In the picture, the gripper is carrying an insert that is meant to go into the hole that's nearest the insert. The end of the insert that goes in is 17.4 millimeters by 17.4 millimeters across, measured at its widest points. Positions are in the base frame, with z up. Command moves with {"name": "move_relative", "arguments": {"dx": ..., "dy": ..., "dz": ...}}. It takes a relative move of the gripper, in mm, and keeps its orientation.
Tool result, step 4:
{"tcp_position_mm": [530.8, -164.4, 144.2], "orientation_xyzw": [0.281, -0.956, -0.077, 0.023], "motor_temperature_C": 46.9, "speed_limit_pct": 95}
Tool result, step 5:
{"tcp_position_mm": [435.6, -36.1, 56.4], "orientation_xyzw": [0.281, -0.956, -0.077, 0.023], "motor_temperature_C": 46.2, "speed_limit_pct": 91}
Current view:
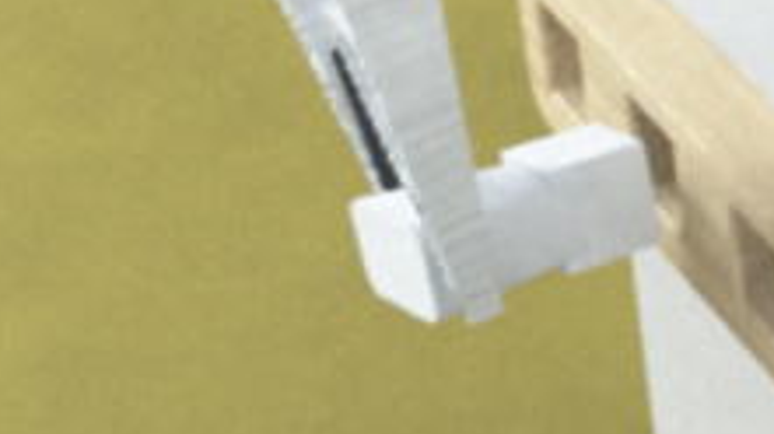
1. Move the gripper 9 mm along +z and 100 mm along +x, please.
{"name": "move_relative", "arguments": {"dx": 100.0, "dy": 0.0, "dz": 9.0}}
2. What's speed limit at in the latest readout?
91%
